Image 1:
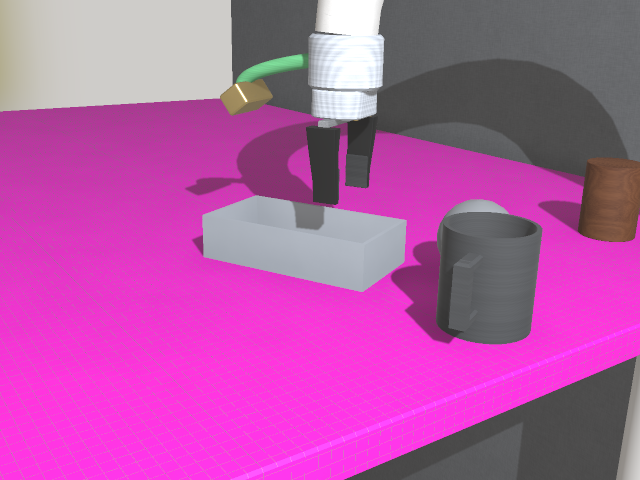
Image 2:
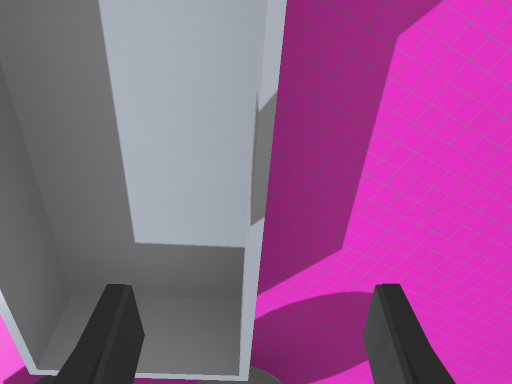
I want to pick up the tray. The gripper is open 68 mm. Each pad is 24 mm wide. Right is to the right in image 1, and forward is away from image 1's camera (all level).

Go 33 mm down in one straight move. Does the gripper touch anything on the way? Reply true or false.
false
